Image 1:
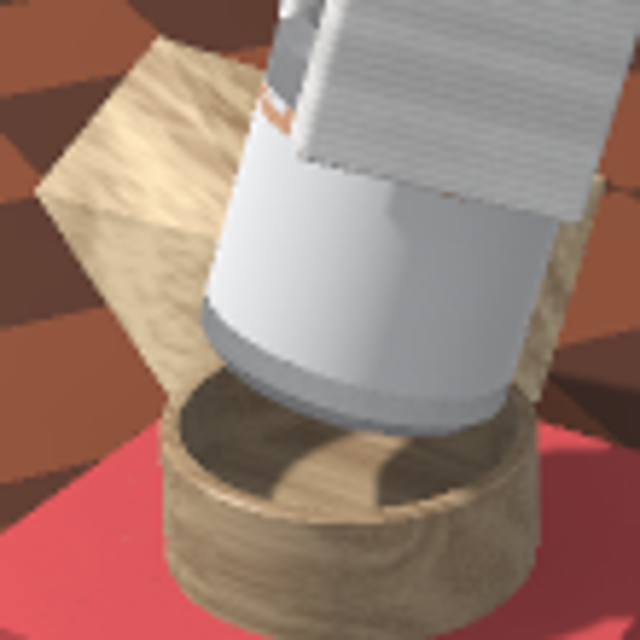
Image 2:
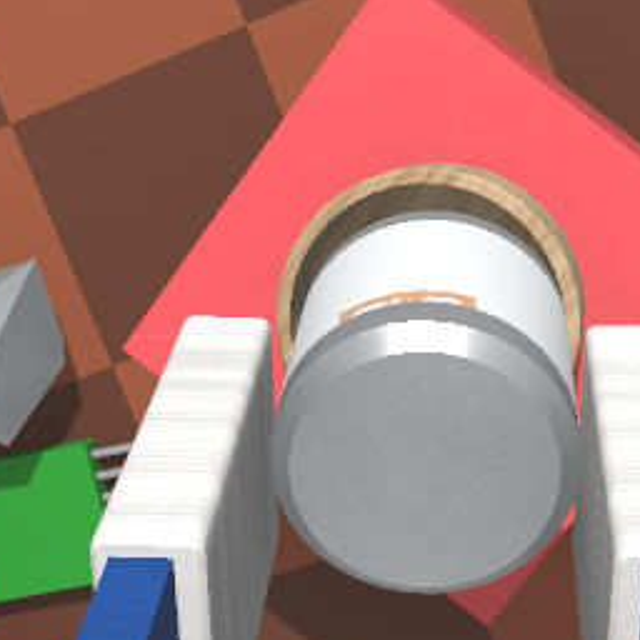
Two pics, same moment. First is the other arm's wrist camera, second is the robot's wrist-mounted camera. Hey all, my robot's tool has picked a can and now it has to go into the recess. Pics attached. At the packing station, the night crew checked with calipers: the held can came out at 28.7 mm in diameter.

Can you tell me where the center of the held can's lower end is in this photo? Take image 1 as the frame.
[347, 373]
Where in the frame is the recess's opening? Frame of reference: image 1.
[348, 418]
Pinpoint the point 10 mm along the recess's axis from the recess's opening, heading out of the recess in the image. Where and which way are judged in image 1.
[347, 321]
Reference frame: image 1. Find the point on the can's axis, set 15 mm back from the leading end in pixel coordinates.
[390, 223]
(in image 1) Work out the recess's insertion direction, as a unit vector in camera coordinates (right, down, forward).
[0.02, 0.92, 0.38]
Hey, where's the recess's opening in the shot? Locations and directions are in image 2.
[425, 322]
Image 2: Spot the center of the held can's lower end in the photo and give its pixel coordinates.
[435, 328]
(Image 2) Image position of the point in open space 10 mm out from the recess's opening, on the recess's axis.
[412, 336]
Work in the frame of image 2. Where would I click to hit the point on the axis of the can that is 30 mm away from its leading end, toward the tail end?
[425, 464]
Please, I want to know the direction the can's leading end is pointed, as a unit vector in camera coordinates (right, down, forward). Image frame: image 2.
[0.02, -0.44, 0.90]
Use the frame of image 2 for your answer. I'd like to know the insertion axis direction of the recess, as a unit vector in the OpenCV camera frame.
[0.12, -0.17, 0.98]
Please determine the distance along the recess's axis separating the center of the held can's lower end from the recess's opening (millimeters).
3.8 mm
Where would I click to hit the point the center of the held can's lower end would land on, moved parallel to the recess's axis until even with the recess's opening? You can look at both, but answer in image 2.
[439, 323]
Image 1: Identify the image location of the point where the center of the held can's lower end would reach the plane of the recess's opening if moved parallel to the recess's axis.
[347, 410]
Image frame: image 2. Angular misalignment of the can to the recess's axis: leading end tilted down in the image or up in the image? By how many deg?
Up, 16°
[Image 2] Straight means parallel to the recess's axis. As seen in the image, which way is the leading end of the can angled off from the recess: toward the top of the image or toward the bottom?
top
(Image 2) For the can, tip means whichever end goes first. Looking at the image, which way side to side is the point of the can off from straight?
Left
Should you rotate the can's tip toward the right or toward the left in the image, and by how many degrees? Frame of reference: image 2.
Toward the right, 6°
